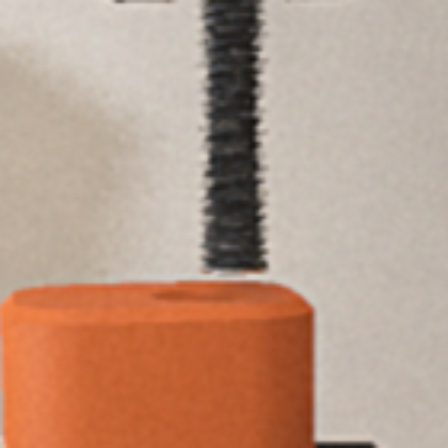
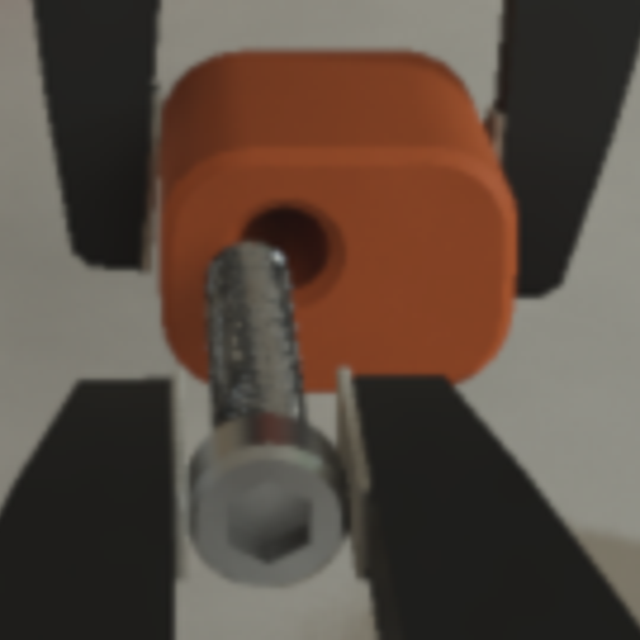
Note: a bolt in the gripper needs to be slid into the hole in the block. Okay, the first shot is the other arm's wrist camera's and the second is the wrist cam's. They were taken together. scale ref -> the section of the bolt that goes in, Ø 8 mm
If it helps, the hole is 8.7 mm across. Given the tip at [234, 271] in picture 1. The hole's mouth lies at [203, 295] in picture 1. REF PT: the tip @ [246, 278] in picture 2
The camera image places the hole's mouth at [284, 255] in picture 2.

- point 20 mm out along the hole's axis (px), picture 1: [201, 108]
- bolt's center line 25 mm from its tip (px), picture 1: [232, 38]
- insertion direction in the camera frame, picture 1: [0.02, 0.99, 0.13]
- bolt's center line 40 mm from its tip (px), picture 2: [266, 498]
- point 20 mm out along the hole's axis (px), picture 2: [297, 350]
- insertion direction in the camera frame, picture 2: [-0.01, -0.36, 0.93]
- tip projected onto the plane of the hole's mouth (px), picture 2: [245, 268]
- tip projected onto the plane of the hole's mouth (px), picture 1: [234, 292]
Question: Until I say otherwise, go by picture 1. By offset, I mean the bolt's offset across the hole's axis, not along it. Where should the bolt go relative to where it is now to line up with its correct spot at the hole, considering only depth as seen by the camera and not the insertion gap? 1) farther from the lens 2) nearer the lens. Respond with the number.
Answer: 2
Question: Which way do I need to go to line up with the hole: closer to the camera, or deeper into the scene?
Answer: Closer to the camera.
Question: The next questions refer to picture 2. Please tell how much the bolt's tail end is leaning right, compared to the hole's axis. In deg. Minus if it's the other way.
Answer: 0
